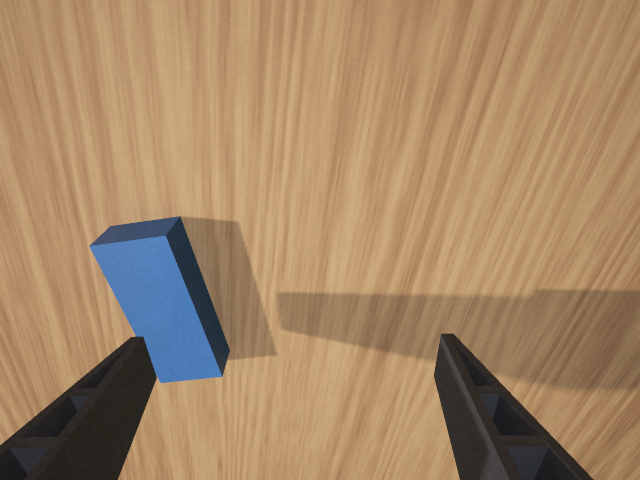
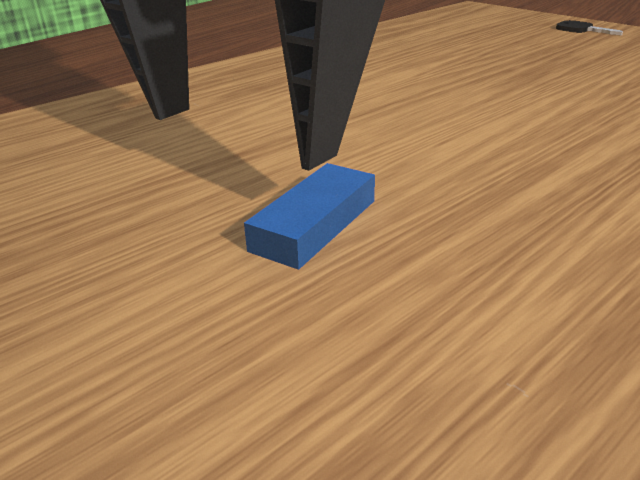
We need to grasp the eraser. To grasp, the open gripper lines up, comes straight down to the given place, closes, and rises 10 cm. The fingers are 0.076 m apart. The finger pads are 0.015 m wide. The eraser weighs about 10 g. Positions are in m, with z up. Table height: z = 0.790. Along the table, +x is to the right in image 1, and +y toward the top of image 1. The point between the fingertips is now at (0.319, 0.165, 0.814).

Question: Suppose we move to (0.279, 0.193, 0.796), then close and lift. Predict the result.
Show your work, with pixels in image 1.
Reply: Open fingertips: (6, 231) and (285, 227)
Their height above the table: 0.006 m
Way in: clear.
The fingers overlap it by 0.005 m from their tips.
Width at the pads: 0.020 m
Once gripped, the pads press on it head-on.
Weight: about 10 g
Center of mass: (169, 305), 0.024 m horizontally from the middle of where it's gripped
The pads can hold that.
Answer: It's held firmly, and lifts cleanly.
